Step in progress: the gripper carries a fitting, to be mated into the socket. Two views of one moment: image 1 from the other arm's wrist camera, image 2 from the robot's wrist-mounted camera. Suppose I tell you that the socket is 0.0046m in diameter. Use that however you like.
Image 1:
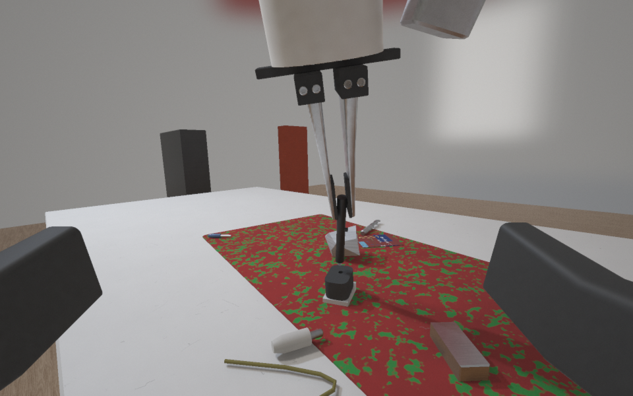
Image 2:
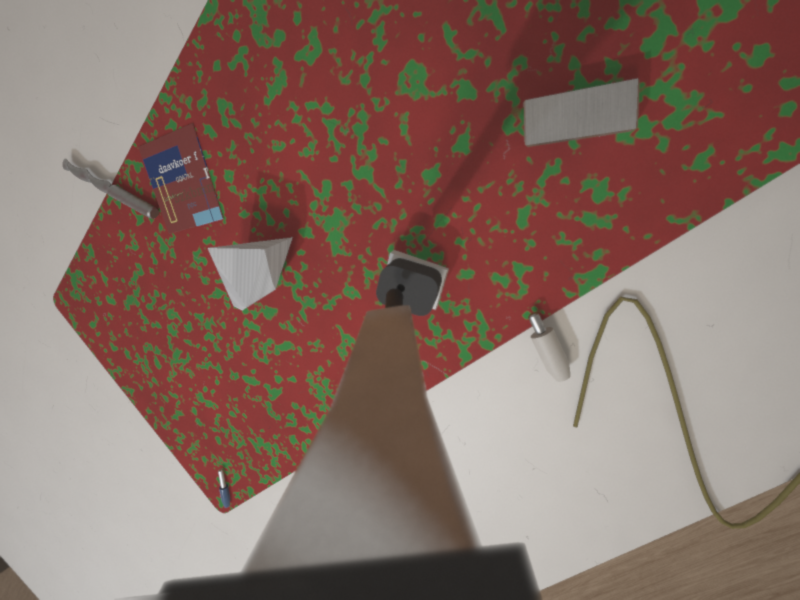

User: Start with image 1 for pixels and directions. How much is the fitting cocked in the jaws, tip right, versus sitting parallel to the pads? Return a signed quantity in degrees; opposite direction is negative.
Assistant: -7

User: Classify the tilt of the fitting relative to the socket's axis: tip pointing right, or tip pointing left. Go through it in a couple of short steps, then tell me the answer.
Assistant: Tip at (339,264)
50 mm back along its center line: (341,221)
If it were straight, that would be at (337,215)
The difference has a component of 3.8 px right
At about 1.13 px/mm, that's 3.8 / 1.13 = 3.4 mm
Its back end leans asin(3.4 / 50) = 4° that way, so its tip points left
So: Left

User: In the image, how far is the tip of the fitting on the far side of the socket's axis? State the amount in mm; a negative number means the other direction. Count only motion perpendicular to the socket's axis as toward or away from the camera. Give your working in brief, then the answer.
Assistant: Image 1: tip at (339,264), socket at (340,272)
Image 2: tip at (394,294), socket at (400,288)
Let g be the gap along the axis, d the offset away from image 1's camera, and s the offset to the right in image 1
s ≈ -0.7 mm
In image 1 it looks 7.4 mm out along the axis: 0.85 g + 0.53 d = 7.4
In image 2 it looks -0.6 mm across the axis (right is positive): -0.78 d - 0.62 s = -0.6
Solving: g = 7.9 mm, d = 1.3 mm
So: +1.3

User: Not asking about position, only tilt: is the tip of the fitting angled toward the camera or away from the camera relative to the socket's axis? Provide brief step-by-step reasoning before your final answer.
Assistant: If it were straight, the fitting would be seen about 59° from end-on
It's seen about 46° from end-on
Its back end leans 59 - 46 = 13° toward the camera, so its tip points away from the camera
So: Away
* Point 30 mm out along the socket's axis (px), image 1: (339,243)
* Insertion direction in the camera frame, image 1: [0.07, 0.95, 0.30]
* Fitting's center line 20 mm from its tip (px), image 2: (394,305)
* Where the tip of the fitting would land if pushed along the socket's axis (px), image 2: (398,289)
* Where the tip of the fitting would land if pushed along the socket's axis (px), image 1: (339,271)
